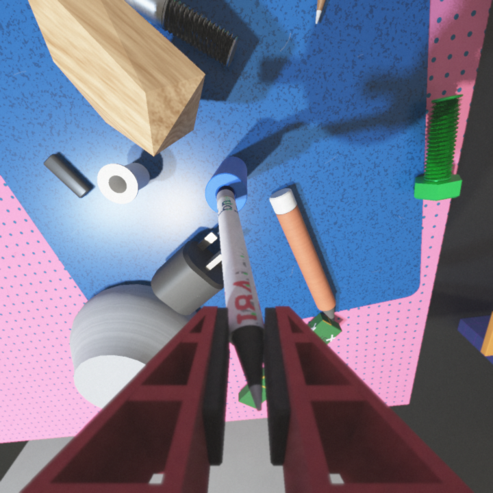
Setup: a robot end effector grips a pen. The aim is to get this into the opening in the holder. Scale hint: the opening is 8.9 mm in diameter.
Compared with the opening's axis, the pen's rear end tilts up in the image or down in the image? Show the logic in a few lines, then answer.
Leading end at (225,197)
50 mm back along its center line: (236,264)
If it were straight, that would be at (212,242)
The difference has a component of 24.0 px down in the image
At about 3.02 px/mm, that's 24.0 / 3.02 = 7.9 mm
Its rear end leans asin(7.9 / 50) = 9° that way, so its leading end points up in the image
Answer: down
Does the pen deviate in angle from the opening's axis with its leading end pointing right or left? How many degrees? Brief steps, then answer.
Leading end at (225,197)
50 mm back along its center line: (236,264)
If it were straight, that would be at (212,242)
The difference has a component of 22.8 px right
At about 3.4 px/mm, that's 22.8 / 3.4 = 6.7 mm
Its rear end leans asin(6.7 / 50) = 8° that way, so its leading end points left
Answer: left, 8°
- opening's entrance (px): (226,194)
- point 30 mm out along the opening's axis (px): (220,215)
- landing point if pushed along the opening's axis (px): (226,194)
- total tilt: 12°
